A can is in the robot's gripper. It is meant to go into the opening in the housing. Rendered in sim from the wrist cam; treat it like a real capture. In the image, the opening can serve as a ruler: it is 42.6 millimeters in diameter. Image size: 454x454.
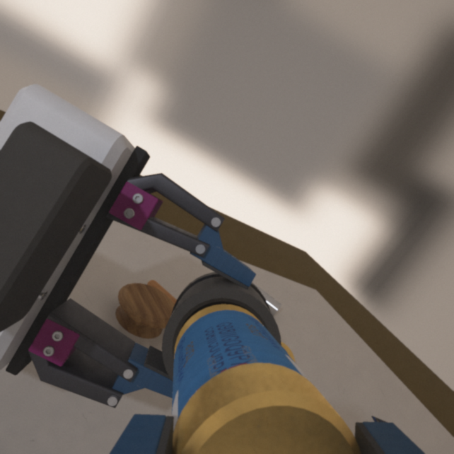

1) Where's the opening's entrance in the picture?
[221, 347]

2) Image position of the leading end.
[222, 350]

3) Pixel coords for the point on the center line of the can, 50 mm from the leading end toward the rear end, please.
[244, 414]

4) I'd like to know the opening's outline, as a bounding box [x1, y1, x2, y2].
[176, 302, 266, 392]

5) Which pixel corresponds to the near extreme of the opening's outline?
[220, 302]

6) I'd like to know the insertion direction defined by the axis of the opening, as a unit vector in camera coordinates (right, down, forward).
[-0.02, 0.00, 1.00]

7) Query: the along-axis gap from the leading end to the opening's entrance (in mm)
10.2 mm

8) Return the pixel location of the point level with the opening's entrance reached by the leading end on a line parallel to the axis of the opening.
[221, 342]

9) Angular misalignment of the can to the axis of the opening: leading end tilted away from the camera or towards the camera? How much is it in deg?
Towards, 1°

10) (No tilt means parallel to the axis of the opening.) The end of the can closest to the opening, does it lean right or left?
It leans left.

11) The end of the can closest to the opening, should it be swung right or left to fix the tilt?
It should be swung right.

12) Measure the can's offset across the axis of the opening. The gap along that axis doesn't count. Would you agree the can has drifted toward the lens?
Yes

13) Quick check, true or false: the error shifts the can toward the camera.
True
